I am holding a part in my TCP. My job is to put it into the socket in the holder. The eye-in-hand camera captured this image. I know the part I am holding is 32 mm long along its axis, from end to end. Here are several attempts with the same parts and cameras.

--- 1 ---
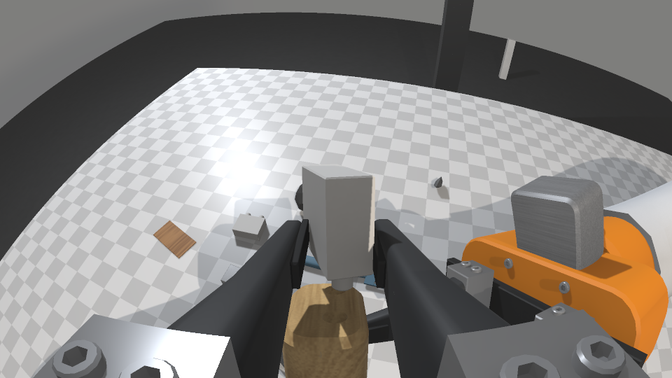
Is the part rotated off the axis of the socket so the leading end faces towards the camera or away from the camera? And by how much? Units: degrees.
away, 2 degrees
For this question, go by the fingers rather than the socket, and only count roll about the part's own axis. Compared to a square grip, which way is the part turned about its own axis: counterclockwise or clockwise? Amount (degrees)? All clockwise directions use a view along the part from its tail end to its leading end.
counterclockwise, 16 degrees
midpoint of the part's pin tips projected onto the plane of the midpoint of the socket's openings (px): [334, 298]

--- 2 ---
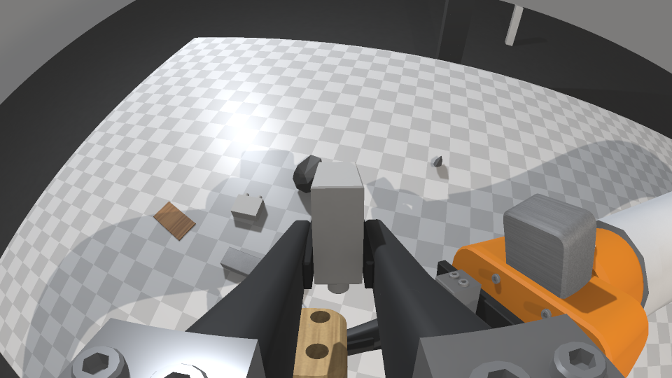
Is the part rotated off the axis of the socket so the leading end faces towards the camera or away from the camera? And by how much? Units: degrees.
0 degrees
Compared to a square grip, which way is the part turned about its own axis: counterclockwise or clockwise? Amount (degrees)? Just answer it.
0 degrees
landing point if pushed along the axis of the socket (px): [338, 324]

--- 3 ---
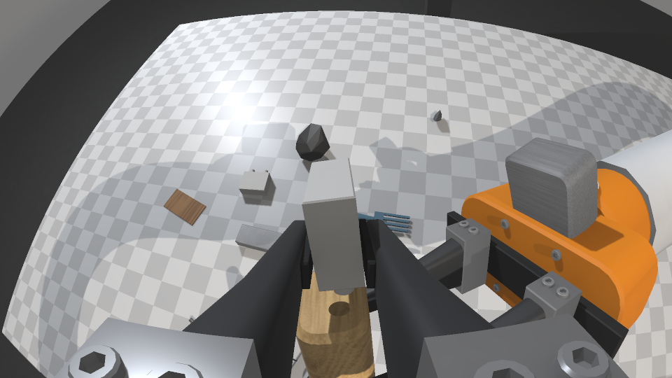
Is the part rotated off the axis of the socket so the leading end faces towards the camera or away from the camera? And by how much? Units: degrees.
0 degrees
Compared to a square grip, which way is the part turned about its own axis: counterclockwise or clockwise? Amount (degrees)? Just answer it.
0 degrees
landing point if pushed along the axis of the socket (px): [347, 297]

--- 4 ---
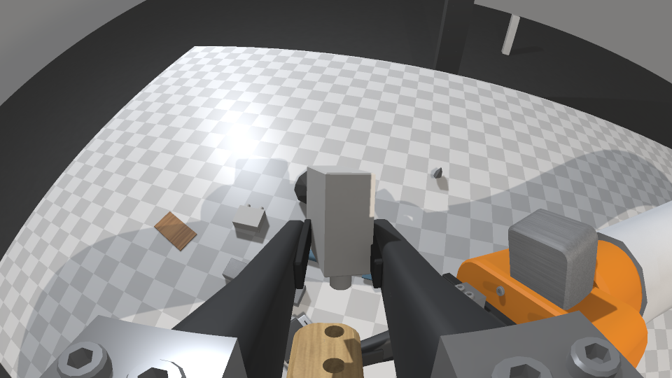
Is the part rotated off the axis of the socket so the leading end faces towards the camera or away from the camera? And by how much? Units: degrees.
towards, 6 degrees
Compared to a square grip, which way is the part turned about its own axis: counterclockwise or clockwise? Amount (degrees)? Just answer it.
counterclockwise, 13 degrees
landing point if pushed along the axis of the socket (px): [334, 342]

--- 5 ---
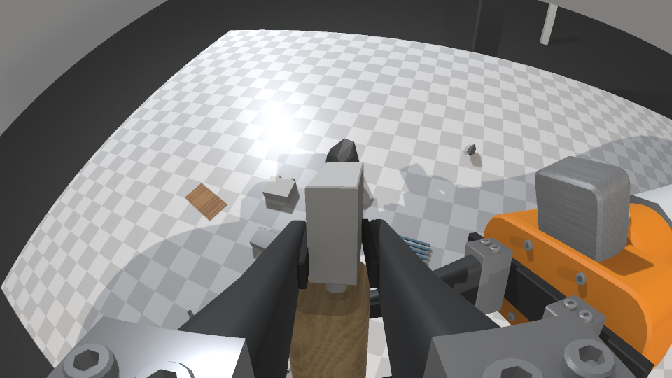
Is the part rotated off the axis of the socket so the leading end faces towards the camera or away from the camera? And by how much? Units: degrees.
0 degrees
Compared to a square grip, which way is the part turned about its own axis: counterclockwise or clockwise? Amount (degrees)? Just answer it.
clockwise, 7 degrees
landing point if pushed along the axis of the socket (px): [340, 277]

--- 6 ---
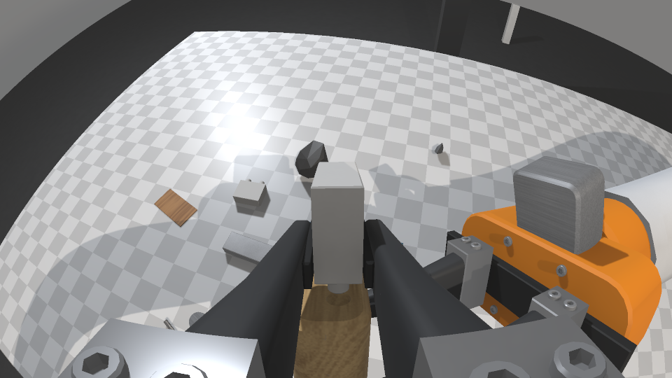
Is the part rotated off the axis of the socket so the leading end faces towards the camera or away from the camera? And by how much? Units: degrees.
0 degrees
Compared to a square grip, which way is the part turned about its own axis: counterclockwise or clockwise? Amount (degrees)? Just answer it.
0 degrees
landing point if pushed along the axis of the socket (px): [338, 282]

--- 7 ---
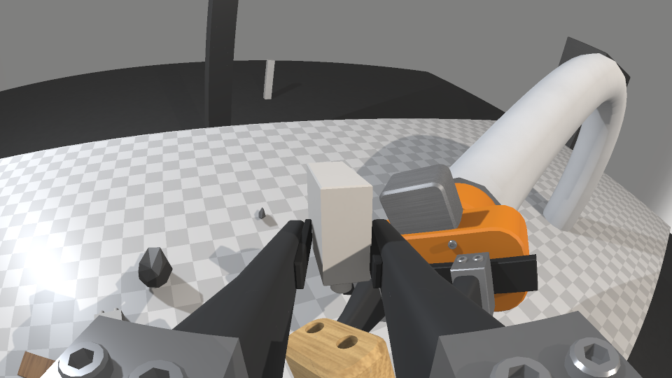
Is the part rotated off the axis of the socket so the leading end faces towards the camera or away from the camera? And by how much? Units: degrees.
away, 10 degrees
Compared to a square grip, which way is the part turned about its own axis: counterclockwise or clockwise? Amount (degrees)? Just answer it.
counterclockwise, 11 degrees
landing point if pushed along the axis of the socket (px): [352, 330]

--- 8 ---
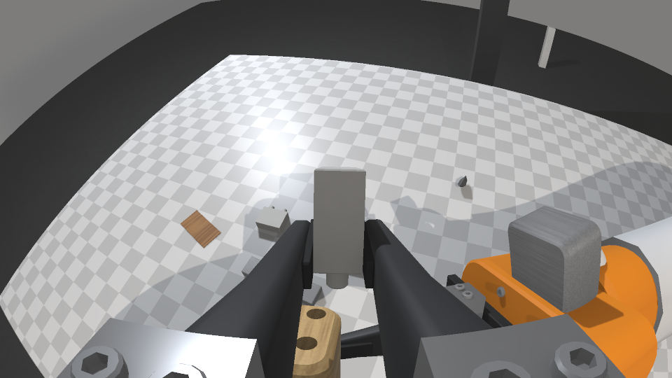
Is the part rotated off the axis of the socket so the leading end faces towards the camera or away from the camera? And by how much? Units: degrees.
towards, 6 degrees
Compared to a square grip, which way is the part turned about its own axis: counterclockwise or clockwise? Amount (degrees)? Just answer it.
0 degrees
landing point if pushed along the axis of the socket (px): [336, 333]
